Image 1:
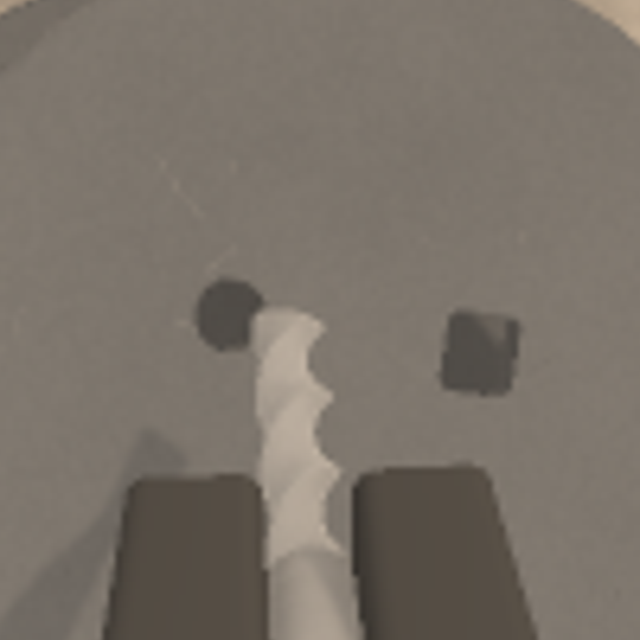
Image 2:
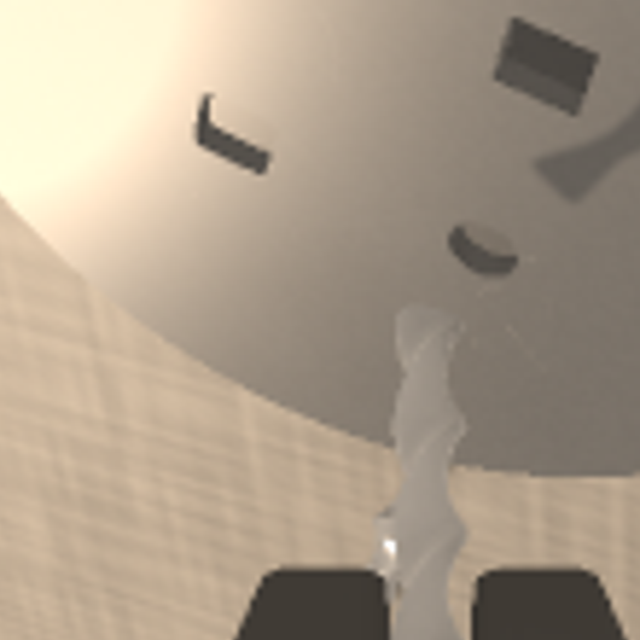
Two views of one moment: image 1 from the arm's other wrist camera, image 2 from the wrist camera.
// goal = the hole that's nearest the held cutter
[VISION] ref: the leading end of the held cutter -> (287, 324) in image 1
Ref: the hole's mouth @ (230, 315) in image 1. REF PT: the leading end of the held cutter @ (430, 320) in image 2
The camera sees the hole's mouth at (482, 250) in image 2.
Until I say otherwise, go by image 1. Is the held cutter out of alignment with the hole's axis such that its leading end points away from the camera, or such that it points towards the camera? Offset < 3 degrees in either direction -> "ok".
away
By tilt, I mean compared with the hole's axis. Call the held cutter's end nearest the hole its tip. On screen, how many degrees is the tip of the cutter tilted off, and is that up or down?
20.7°, up
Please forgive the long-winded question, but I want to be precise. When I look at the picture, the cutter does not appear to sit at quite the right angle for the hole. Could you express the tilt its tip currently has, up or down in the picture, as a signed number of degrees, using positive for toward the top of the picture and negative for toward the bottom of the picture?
+20.7°
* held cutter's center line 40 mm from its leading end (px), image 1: (311, 595)
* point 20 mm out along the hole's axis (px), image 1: (362, 331)
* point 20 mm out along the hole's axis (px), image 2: (363, 461)
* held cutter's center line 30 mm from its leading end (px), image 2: (430, 594)
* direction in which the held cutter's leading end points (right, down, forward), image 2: [0.00, -0.50, 0.87]
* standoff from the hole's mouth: 7.5 mm
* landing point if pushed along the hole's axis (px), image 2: (473, 244)
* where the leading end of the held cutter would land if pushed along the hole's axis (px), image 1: (240, 318)
